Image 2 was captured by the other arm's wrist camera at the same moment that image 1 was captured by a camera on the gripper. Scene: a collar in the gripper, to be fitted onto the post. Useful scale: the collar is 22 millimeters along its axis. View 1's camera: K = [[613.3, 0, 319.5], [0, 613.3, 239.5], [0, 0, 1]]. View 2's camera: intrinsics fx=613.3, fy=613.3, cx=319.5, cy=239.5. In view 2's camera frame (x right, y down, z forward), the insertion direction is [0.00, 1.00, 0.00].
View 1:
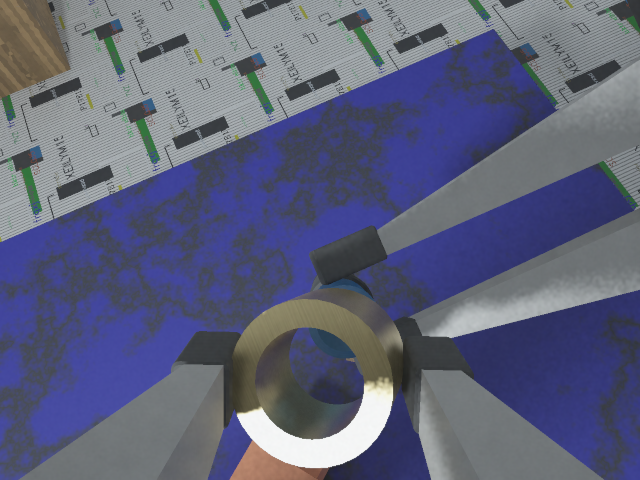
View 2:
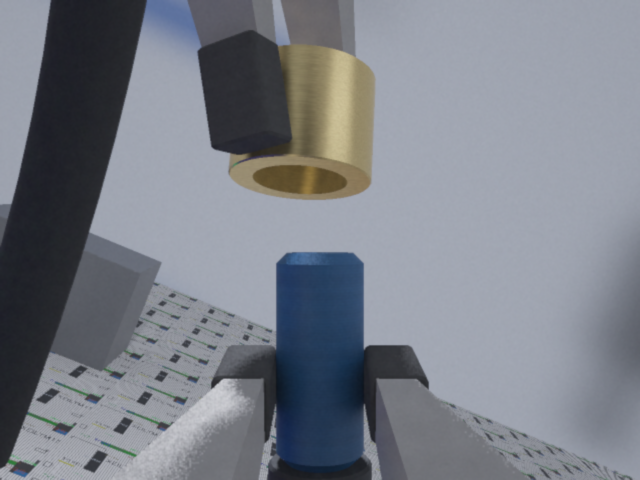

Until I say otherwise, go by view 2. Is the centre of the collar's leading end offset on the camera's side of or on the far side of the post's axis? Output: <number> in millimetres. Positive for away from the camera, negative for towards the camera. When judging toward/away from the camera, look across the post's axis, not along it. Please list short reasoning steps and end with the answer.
Leading end at (300, 180), post at (319, 252)
Gap along the axis ≈ 14.4 mm
Pushed straight on, it lands at (300, 252)
Its miss has a component of 0.5 px away from the camera
Scale that way ≈ 0.12 px/mm
Offset = 0.5 / 0.12 = 4.2 mm
Final answer: 4.2
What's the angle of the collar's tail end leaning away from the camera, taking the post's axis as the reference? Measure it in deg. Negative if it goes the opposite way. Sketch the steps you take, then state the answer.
If it were straight, the collar would be seen about 95° from end-on
It's seen about 107° from end-on
Its tail end leans 107 - 95 = 12° away from the camera, so its leading end points towards the camera
Final answer: 12
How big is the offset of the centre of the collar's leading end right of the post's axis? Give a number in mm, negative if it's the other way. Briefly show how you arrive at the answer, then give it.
Leading end at (300, 180), post at (319, 252)
Gap along the axis ≈ 14.4 mm
Pushed straight on, it lands at (300, 252)
Its miss has a component of 19.9 px left
Scale that way ≈ 5.04 px/mm
Offset = 19.9 / 5.04 = 3.9 mm
Final answer: -3.9
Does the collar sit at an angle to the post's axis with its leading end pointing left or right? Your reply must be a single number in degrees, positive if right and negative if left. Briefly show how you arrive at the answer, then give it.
Leading end at (300, 180)
20 mm back along its center line: (306, 89)
If it were straight, that would be at (300, 81)
The difference has a component of 5.9 px right
At about 4.87 px/mm, that's 5.9 / 4.87 = 1.2 mm
Its tail end leans asin(1.2 / 20) = 3° that way, so its leading end points left
Final answer: -3
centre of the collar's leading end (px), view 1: (334, 357)
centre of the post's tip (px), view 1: (344, 322)
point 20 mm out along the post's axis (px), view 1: (348, 334)
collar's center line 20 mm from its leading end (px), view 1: (311, 380)
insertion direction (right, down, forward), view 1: [0.01, 0.02, 1.00]
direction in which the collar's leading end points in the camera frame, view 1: [0.22, -0.01, 0.97]
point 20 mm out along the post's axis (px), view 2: (319, 149)
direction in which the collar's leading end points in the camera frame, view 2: [-0.06, 0.98, -0.21]
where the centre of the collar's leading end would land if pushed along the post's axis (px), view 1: (333, 347)
